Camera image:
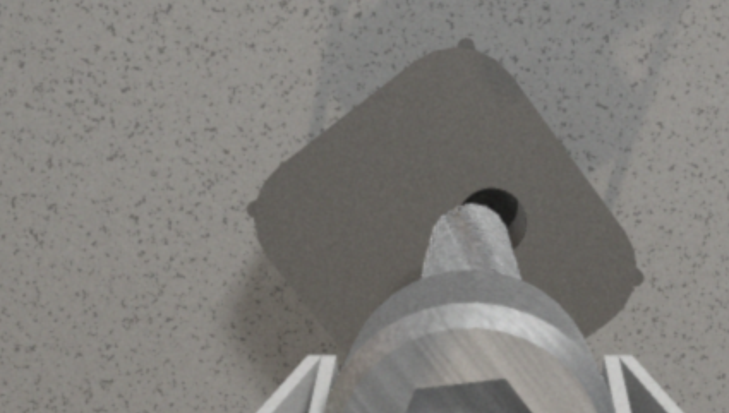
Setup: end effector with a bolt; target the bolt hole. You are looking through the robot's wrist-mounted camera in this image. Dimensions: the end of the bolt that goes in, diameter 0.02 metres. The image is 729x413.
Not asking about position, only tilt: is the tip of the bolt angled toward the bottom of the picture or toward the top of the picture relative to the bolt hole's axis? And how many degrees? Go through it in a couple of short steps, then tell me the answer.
Tip at [469, 242]
50 mm back along its center line: [469, 286]
If it were straight, that would be at [469, 286]
The difference has a component of 0.0 px toward the top of the picture
At about 5.07 px/mm, that's 0.0 / 5.07 = 0.0 mm
Its rear end leans asin(0.0 / 50) = 0° that way
So: 0°
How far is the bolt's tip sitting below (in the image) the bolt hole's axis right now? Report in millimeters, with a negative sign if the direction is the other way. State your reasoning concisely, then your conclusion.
Tip at [469, 242], bolt hole at [491, 222]
Gap along the axis ≈ 33.3 mm
Pushed straight in, it lands at [469, 223]
Its miss has a component of 0.3 px toward the bottom of the picture
Scale that way ≈ 3.41 px/mm
Offset = 0.3 / 3.41 = 0.1 mm
So: 0.1
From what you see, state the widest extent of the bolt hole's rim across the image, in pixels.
70 px
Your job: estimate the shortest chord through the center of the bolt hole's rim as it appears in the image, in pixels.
69 px
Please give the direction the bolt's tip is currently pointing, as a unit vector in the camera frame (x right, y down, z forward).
[0.00, -0.17, 0.98]
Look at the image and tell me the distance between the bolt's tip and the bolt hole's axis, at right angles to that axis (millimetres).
6.2 mm
